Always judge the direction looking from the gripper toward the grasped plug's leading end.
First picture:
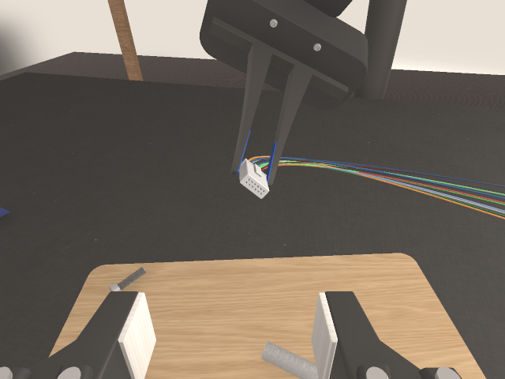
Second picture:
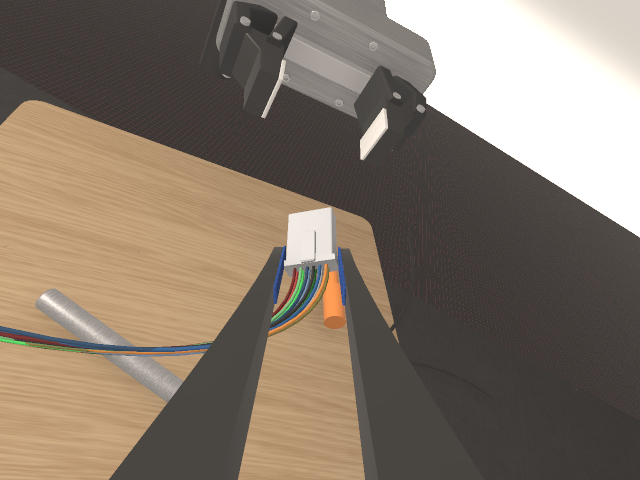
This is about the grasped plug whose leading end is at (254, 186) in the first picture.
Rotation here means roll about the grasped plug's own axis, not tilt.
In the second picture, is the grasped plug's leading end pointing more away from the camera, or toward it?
Away
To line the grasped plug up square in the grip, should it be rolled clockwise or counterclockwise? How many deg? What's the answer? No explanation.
17 degrees clockwise
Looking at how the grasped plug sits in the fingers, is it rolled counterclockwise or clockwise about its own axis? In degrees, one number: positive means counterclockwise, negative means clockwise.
17
